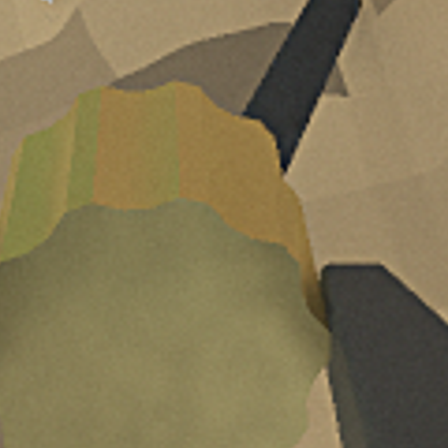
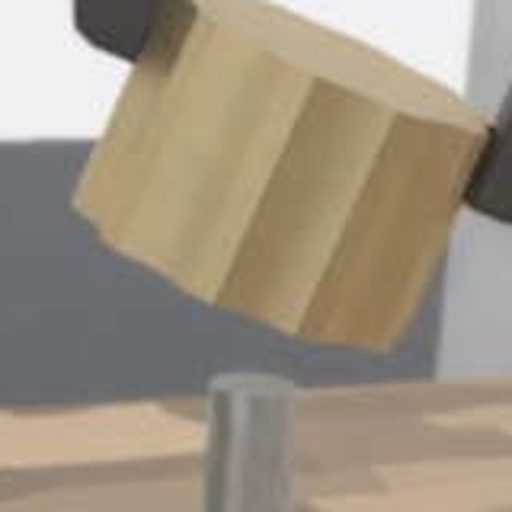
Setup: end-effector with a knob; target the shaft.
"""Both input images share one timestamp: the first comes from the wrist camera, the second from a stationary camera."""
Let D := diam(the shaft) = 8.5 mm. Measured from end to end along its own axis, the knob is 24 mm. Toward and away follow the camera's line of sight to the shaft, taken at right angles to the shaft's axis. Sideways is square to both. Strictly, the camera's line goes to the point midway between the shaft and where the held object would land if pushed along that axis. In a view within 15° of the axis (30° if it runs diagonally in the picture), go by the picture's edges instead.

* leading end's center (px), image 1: [149, 217]
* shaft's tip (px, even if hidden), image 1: [182, 300]
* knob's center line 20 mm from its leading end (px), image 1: [149, 330]
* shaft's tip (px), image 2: [255, 384]
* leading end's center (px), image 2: [239, 269]
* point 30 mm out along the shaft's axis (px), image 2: [279, 77]
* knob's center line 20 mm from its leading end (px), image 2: [320, 91]
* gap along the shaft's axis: 7.7 mm
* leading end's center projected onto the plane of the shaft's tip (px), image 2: [234, 342]
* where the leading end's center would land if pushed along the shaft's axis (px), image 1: [169, 185]
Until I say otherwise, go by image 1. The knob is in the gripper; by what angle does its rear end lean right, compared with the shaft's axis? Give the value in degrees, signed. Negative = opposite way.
18
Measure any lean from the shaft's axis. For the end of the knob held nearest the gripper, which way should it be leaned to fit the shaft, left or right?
left
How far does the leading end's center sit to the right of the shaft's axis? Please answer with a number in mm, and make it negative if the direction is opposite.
-8.4
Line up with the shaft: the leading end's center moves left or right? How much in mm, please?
right, 8.4 mm
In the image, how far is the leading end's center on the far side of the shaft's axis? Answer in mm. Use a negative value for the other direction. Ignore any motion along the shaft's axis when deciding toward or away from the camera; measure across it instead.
-13.4
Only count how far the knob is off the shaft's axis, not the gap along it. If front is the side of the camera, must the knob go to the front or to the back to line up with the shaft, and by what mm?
To the back, 13.4 mm.
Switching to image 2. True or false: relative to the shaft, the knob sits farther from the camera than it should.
True
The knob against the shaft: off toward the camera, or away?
away
